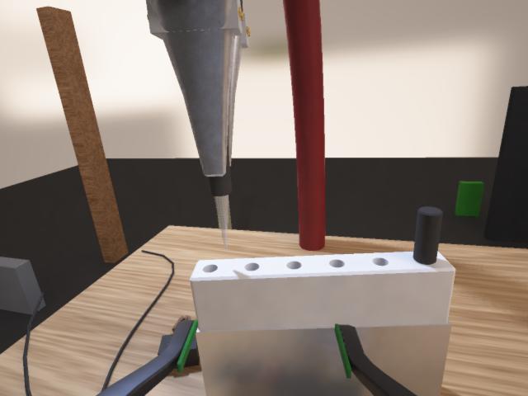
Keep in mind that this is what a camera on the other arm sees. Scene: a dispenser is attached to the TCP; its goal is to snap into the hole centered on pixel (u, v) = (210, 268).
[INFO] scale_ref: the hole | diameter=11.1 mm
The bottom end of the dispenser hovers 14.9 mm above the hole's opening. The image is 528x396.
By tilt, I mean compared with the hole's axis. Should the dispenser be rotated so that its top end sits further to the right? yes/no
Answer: no

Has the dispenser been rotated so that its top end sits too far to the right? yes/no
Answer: yes
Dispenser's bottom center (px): (225, 248)
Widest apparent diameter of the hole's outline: 15 px
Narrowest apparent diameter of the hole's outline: 8 px
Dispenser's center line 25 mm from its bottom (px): (223, 215)
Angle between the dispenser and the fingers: 0.0 deg
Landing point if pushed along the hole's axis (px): (228, 266)
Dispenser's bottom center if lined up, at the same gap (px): (207, 250)
